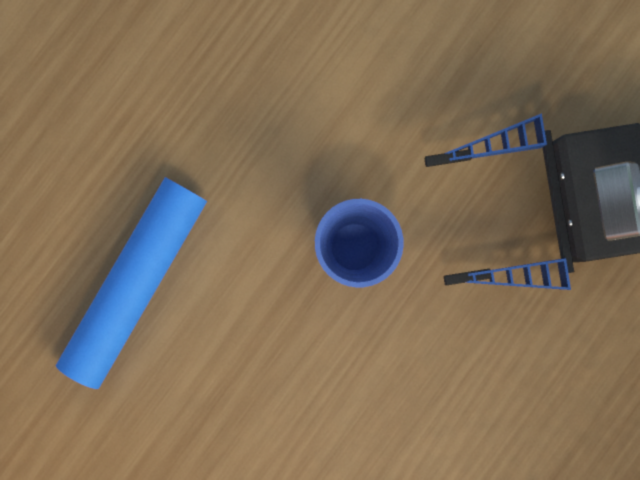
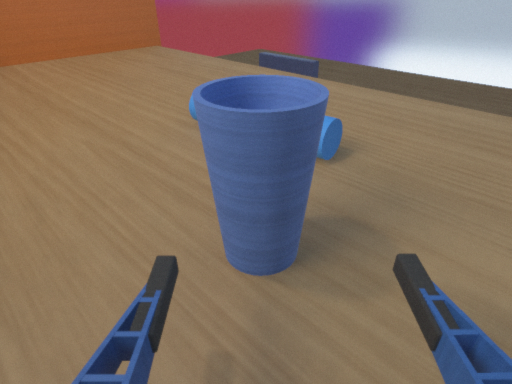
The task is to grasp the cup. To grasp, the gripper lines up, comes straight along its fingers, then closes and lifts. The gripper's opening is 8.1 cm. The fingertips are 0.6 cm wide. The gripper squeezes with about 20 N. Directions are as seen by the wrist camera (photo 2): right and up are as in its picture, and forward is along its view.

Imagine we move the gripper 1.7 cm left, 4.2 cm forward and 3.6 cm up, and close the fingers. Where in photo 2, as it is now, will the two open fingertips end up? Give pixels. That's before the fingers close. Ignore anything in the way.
(162, 172) and (324, 171)

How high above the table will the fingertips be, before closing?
5.5 cm

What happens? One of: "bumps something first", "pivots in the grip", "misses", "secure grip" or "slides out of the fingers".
secure grip

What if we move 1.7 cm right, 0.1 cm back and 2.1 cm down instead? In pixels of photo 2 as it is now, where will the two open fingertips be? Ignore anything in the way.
(222, 319) and (440, 318)

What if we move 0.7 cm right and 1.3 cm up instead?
(196, 228) and (412, 227)
